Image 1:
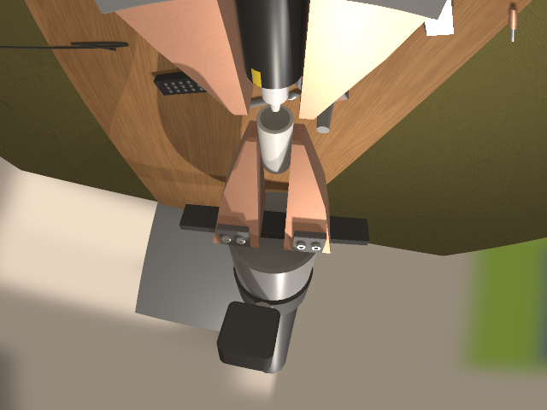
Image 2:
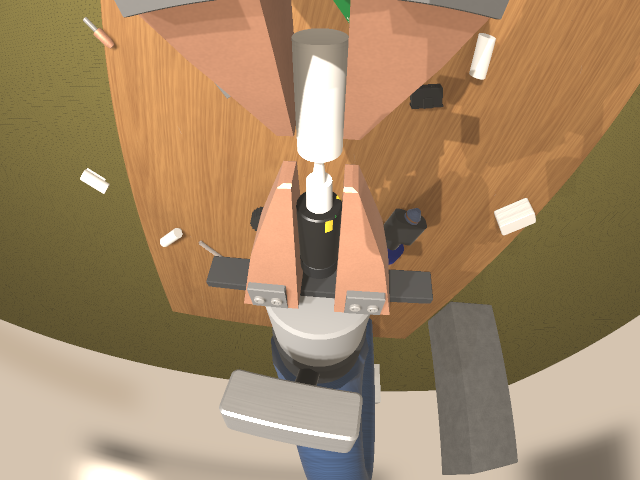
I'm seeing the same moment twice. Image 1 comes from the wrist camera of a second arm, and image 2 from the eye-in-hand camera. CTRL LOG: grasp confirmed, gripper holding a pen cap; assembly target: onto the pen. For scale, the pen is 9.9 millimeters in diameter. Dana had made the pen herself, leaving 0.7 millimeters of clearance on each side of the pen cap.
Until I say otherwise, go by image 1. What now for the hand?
It's lined up and straight, so slide it straight on.
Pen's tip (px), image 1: [275, 108]
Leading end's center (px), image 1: [275, 117]
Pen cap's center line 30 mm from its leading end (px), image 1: [276, 154]
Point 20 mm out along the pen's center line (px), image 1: [276, 137]
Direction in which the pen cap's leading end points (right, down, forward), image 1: [-0.02, -0.30, -0.95]
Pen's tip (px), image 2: [319, 162]
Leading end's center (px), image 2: [319, 148]
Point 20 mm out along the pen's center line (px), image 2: [319, 109]
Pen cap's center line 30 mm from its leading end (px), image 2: [320, 59]
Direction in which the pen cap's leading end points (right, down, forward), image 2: [0.00, 0.59, 0.81]
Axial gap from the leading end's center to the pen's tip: 6 mm
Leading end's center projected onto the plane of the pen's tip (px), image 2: [319, 162]
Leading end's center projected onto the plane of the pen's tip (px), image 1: [274, 109]
